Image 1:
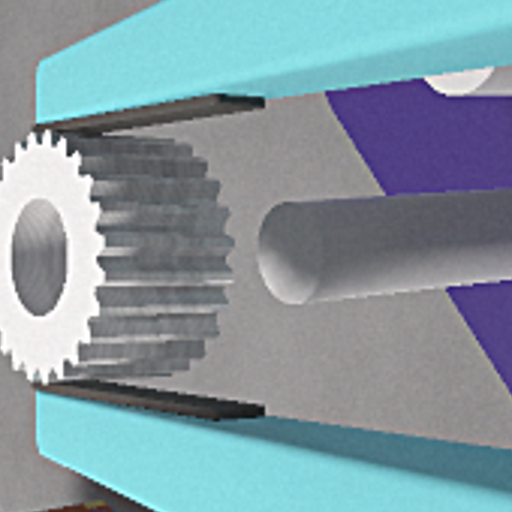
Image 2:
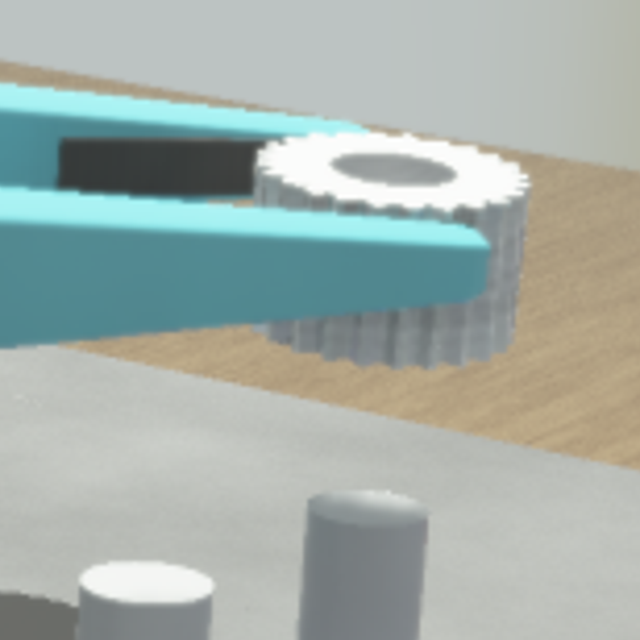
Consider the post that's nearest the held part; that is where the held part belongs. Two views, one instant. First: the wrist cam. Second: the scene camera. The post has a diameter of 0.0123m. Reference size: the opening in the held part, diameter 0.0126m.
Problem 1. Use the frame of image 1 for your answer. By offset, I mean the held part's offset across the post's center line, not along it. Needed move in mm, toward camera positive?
-0.7 mm
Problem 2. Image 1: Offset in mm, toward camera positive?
0.7 mm
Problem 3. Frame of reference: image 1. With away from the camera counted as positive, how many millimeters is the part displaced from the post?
-0.7 mm
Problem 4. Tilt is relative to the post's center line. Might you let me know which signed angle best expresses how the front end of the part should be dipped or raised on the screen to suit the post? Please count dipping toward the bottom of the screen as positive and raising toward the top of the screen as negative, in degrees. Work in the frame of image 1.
-4.0°
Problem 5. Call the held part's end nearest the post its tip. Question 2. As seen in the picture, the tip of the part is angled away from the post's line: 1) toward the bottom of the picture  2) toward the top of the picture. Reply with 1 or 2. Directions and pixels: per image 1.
1
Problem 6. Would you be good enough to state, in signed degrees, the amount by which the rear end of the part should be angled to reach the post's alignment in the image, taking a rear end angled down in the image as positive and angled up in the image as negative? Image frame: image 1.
+4.0°
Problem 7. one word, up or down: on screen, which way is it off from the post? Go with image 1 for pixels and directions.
up
